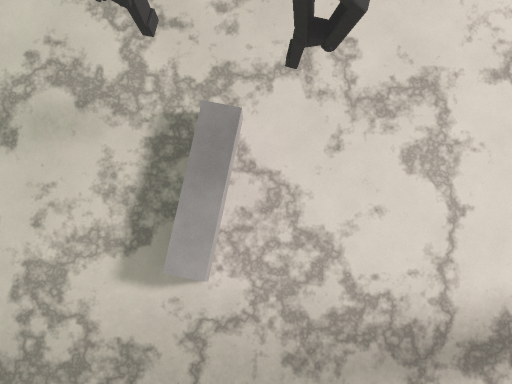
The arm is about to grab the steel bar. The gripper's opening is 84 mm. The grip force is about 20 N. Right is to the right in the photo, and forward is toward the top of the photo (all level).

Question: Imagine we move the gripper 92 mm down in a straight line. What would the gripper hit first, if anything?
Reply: Nothing
